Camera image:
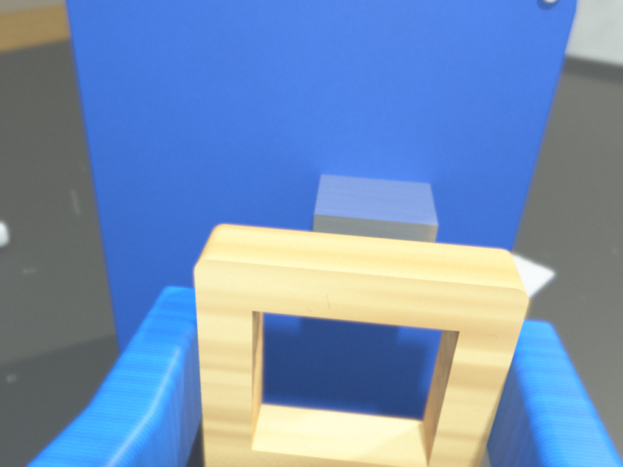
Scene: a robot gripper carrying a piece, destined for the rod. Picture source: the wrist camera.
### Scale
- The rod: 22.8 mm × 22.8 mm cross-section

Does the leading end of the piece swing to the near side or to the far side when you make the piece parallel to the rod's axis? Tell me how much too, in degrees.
0°
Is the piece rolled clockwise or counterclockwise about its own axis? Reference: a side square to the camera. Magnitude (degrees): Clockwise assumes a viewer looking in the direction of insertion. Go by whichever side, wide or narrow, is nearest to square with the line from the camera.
3° clockwise
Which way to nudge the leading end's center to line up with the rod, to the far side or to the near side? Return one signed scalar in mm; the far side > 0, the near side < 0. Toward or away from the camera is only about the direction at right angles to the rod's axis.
-8
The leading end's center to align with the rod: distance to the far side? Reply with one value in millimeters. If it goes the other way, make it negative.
-8
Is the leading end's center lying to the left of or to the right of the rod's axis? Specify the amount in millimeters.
3 mm left
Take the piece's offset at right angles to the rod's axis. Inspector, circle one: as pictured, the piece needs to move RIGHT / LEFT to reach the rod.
Right
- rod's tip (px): (369, 270)
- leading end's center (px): (348, 351)
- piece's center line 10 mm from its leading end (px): (346, 392)
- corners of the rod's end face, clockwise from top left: (314, 214), (438, 225), (419, 322), (308, 311)
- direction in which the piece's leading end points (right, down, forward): [0.09, -0.50, 0.86]
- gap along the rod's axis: 14 mm
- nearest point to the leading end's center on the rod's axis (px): (369, 316)
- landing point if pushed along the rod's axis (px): (350, 304)
